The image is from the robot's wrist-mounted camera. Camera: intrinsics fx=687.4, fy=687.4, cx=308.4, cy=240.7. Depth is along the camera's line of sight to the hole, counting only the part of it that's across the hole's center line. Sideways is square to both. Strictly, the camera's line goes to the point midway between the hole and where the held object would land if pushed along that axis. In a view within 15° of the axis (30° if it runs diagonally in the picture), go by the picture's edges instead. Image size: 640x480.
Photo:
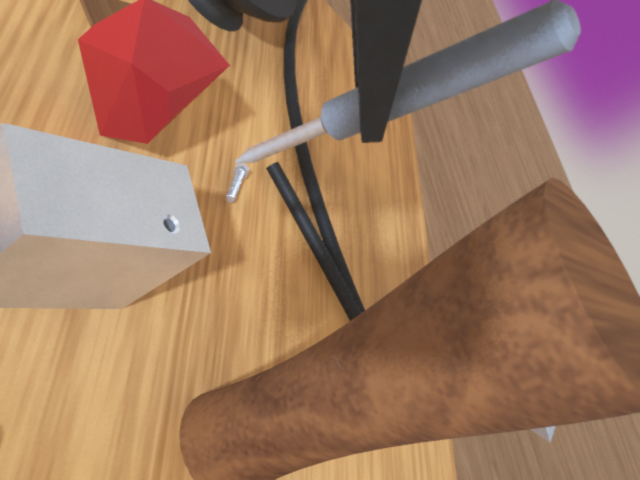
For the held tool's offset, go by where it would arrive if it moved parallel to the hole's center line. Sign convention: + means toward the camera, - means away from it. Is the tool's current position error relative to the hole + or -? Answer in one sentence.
The error is +.

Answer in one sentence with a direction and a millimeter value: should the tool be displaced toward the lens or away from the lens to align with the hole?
It should be displaced 2.3 mm away from the lens.
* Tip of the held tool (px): [236, 161]
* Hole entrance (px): [171, 223]

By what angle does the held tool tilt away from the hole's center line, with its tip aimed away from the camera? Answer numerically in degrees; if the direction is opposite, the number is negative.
12
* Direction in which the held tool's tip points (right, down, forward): [-0.73, 0.20, 0.65]

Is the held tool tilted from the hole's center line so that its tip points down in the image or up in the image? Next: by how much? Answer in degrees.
9° up

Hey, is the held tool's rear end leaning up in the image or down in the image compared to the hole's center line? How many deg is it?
9° down
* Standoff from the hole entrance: 31.2 mm
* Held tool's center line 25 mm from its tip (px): [307, 131]
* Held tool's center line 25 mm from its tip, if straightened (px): [308, 110]
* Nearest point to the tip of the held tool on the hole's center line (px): [248, 170]
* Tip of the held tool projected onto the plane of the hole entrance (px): [159, 216]
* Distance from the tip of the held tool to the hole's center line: 4.3 mm
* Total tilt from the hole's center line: 15°
